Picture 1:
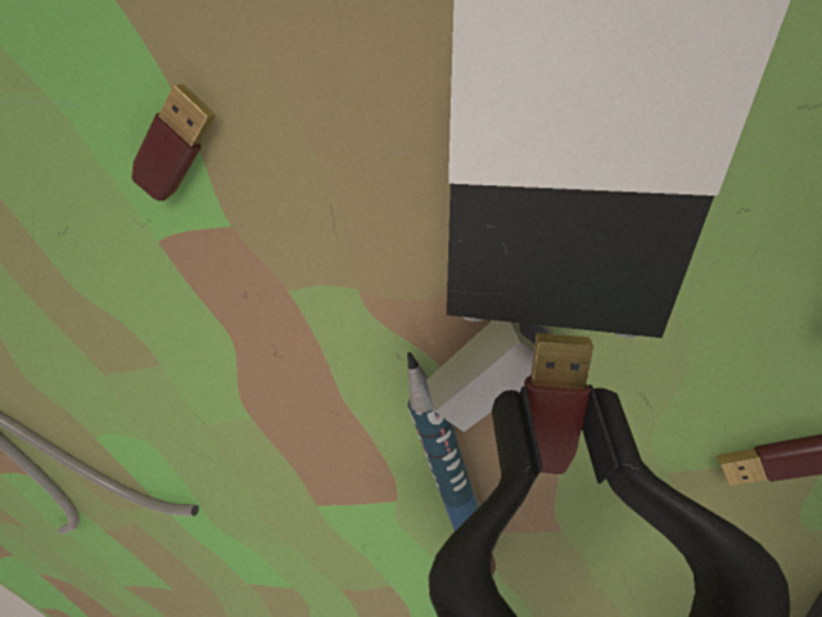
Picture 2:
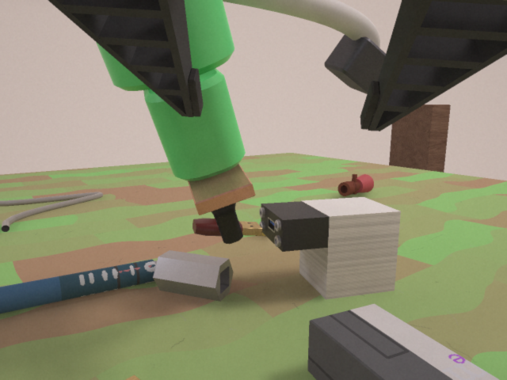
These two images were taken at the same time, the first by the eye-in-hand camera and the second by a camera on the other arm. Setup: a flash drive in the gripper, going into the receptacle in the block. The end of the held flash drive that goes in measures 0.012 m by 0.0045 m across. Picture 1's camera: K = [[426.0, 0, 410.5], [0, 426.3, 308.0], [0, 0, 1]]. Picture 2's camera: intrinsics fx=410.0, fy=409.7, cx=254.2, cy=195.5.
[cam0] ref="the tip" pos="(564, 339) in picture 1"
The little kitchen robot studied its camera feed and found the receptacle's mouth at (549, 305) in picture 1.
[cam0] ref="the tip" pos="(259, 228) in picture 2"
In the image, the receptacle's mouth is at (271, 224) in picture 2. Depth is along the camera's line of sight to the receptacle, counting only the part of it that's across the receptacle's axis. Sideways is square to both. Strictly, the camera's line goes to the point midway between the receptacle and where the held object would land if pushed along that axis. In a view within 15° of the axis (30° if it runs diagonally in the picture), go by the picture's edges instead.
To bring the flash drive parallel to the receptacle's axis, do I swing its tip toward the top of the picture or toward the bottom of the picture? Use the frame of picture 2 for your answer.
up
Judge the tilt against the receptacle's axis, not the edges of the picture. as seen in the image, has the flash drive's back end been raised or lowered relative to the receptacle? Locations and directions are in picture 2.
it's been raised.
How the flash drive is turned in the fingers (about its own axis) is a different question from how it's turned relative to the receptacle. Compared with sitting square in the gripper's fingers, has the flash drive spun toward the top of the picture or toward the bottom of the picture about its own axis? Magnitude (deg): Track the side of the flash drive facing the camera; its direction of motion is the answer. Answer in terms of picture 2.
up, 10°
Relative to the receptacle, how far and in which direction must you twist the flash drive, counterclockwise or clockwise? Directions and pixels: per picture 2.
Twist it 4° counterclockwise.
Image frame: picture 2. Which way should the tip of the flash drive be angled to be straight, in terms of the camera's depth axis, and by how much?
Toward the camera, 3°
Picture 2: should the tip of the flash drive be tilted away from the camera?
no
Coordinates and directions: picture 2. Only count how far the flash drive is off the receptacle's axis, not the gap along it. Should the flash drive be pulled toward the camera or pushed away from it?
pushed
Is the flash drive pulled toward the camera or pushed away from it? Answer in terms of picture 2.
pulled
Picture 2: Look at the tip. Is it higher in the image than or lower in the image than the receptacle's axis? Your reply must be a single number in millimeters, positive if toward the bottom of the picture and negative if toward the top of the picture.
1.8
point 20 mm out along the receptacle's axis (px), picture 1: (536, 375)
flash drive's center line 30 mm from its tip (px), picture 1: (547, 440)
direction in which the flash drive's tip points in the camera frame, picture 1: [-0.01, -0.90, -0.43]
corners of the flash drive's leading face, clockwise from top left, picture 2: (256, 221), (262, 228), (261, 236), (255, 228)
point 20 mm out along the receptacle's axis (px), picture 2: (238, 227)
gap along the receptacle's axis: 8.8 mm
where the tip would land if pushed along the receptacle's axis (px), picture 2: (273, 227)
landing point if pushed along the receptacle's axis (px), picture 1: (571, 306)
